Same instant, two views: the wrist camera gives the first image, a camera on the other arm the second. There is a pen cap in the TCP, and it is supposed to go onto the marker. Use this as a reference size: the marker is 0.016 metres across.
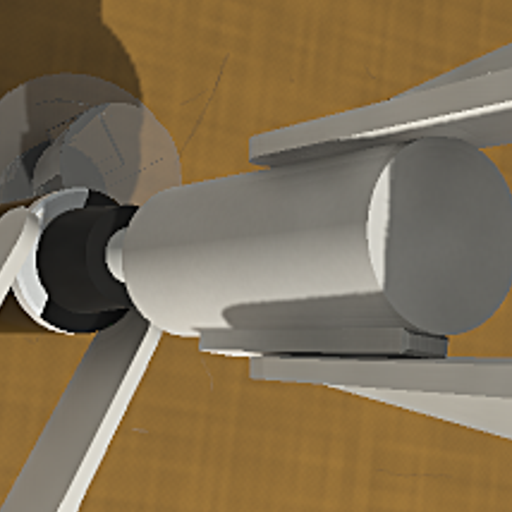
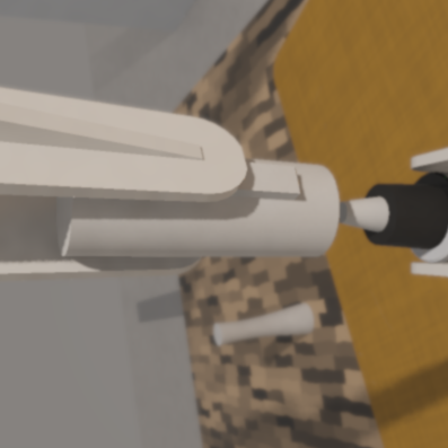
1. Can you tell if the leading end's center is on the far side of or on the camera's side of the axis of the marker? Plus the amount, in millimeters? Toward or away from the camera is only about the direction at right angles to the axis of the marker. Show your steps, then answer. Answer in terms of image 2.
Image 2: leading end at x=316, y=211, marker at x=341, y=212
Image 1: leading end at x=186, y=261, marker at x=166, y=251
Let g be the gap along the axis, d the offset away from image 2's camera, and s the offset downward in image 2
s ≈ 0.0 mm
In image 2 it looks 5.2 mm out along the axis: 0.85 g + 0.52 d = 5.2
In image 1 it looks 1.5 mm across the axis (down is positive): -0.72 d - 0.69 s = 1.5
Solving: g = 7.4 mm, d = -2.1 mm
=> Camera's side, 2.1 mm
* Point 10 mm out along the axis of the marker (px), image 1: x=205, y=247
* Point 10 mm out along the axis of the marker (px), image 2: x=301, y=210
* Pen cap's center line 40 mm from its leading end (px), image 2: x=119, y=201
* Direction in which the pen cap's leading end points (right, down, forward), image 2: [0.84, 0.01, 0.54]
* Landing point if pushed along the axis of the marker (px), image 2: x=346, y=212
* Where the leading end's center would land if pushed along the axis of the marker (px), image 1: x=158, y=263
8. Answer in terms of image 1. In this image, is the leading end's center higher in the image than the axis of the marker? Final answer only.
No
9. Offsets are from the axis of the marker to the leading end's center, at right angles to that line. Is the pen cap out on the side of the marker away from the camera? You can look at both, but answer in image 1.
No
